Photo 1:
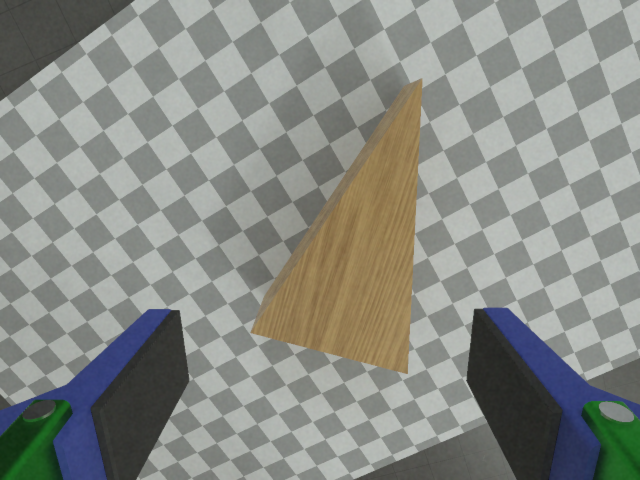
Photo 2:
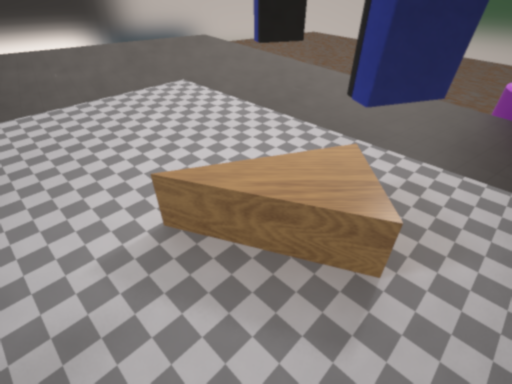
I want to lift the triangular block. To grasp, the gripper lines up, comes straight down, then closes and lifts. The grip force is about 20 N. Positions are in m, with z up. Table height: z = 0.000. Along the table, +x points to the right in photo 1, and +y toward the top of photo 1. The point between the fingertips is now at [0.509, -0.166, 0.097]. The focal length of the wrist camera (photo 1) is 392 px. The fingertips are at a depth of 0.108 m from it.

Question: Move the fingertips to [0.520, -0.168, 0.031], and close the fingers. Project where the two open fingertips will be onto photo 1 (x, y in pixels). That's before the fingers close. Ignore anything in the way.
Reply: [263, 266] and [442, 265]

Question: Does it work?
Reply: Yes

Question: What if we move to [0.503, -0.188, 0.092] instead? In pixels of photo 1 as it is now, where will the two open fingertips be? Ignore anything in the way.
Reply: [178, 396] and [433, 397]

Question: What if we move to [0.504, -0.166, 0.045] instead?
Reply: [218, 274] and [412, 273]

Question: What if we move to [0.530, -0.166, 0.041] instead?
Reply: [282, 271] and [473, 269]
